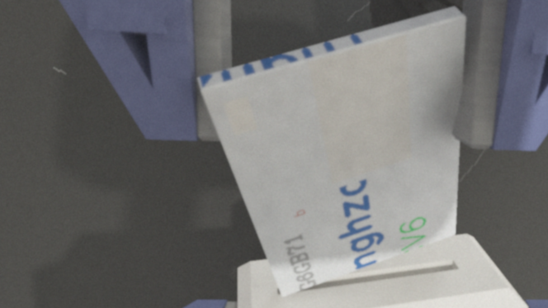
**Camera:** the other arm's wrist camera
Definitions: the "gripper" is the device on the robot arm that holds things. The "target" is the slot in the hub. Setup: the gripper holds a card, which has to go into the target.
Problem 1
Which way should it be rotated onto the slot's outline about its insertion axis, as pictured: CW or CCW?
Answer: CW

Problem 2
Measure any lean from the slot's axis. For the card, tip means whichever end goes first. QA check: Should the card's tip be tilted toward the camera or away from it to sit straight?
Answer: The tip should be tilted 22° toward the camera.

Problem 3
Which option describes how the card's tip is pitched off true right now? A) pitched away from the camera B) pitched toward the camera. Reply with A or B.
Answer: A

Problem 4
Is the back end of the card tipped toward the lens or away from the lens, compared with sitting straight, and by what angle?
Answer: Toward the lens, 22°

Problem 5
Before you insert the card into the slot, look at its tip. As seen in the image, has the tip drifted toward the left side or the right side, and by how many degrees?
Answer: The right side, 4 degrees

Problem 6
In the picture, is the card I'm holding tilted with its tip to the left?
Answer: No

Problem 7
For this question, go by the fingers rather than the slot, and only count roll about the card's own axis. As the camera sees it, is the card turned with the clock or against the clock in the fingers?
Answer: against
